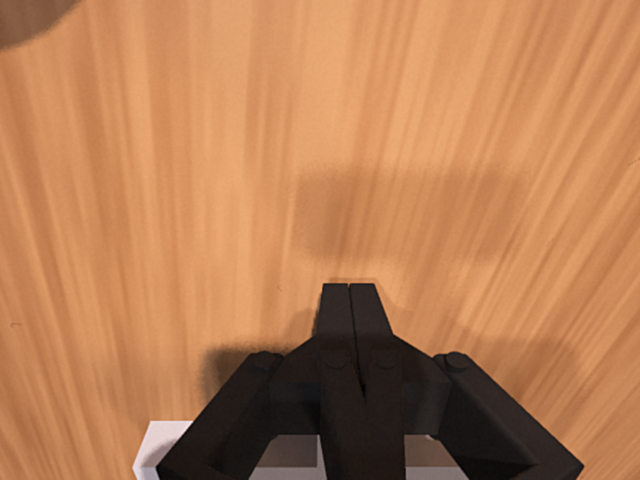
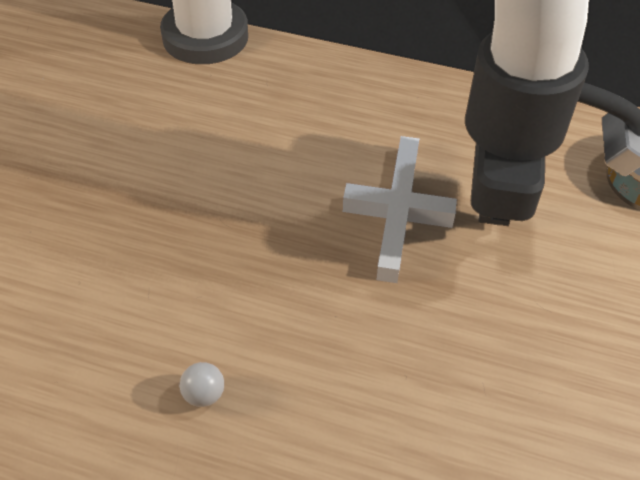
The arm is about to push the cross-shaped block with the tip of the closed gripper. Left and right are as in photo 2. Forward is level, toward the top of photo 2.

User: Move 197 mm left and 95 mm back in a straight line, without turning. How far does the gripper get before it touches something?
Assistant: About 25 mm
